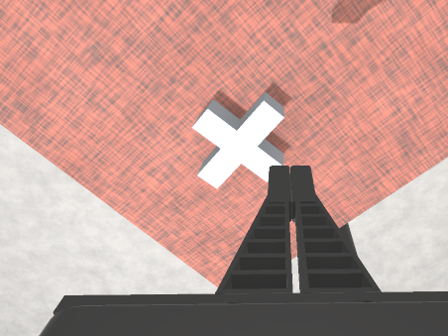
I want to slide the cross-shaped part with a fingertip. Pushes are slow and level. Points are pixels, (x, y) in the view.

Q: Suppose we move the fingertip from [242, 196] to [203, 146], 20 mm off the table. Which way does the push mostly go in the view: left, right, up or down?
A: up

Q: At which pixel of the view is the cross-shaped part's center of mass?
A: [240, 141]

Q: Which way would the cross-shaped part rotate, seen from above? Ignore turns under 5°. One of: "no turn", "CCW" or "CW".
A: CW
